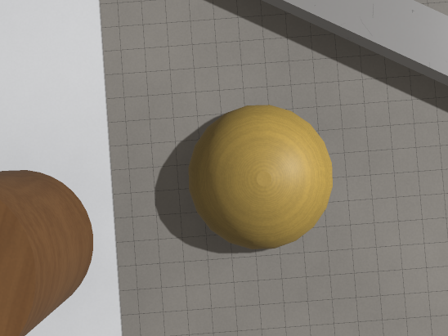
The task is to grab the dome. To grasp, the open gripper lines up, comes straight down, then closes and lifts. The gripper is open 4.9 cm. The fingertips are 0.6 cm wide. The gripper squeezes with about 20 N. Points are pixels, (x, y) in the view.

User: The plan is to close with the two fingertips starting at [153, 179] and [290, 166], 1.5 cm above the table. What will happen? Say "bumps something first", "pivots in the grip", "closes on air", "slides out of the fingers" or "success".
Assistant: bumps something first
